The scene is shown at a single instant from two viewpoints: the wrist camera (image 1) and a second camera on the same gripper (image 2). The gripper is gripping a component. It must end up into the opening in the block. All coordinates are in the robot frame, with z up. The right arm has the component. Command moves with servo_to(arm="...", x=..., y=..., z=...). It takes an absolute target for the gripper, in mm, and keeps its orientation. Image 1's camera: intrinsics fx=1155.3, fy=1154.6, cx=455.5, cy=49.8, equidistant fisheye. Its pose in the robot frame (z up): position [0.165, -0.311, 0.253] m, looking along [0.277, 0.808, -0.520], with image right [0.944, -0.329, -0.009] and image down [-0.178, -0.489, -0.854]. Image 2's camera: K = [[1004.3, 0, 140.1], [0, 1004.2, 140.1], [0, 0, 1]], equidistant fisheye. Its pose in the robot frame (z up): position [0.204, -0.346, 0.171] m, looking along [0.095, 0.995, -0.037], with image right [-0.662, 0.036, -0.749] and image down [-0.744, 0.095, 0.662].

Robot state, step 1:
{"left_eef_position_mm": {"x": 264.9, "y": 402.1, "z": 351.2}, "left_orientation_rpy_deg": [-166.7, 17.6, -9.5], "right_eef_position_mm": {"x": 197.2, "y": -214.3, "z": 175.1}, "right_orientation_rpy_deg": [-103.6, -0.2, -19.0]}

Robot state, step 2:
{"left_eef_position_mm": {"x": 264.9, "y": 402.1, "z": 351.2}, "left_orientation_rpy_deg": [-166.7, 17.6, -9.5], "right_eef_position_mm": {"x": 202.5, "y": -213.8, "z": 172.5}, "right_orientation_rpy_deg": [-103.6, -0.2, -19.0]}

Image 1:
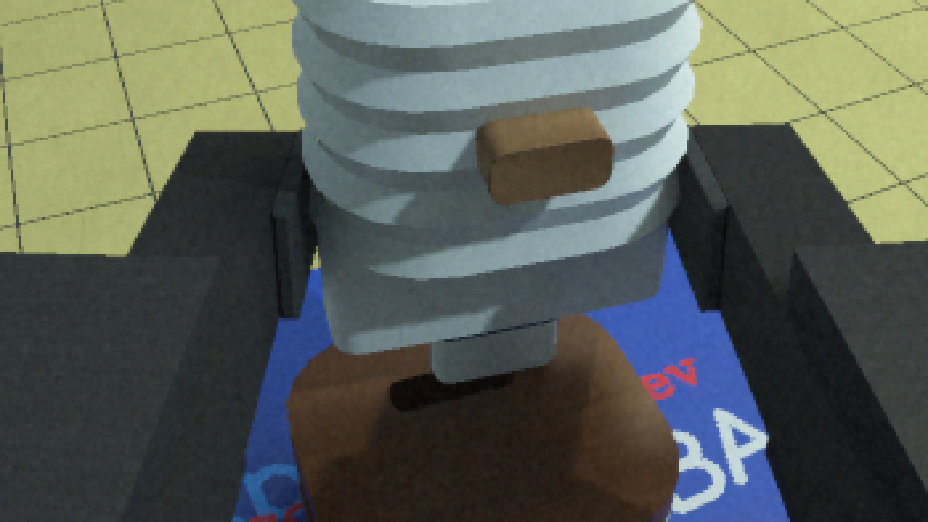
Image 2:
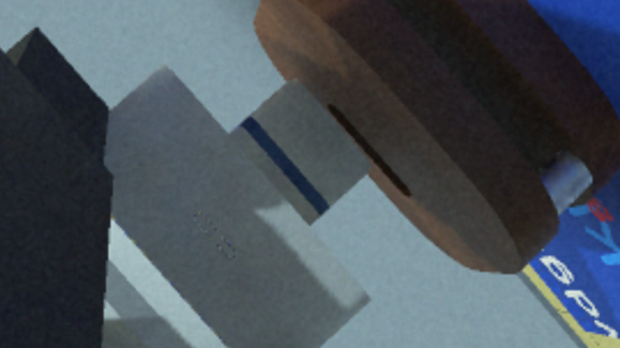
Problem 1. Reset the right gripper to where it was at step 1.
servo_to(arm="right", x=197.2, y=-214.3, z=175.1)
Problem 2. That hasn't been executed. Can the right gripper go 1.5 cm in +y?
servo_to(arm="right", x=202.5, y=-198.8, z=172.5)
